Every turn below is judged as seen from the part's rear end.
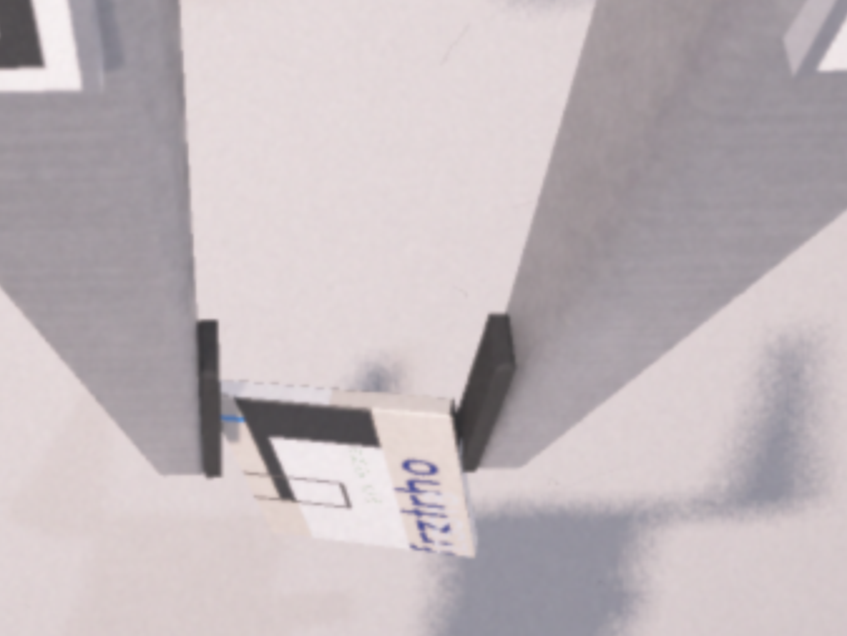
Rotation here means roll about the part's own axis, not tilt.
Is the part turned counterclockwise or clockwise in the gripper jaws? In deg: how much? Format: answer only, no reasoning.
clockwise, 15°
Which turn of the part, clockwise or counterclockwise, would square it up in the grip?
counterclockwise
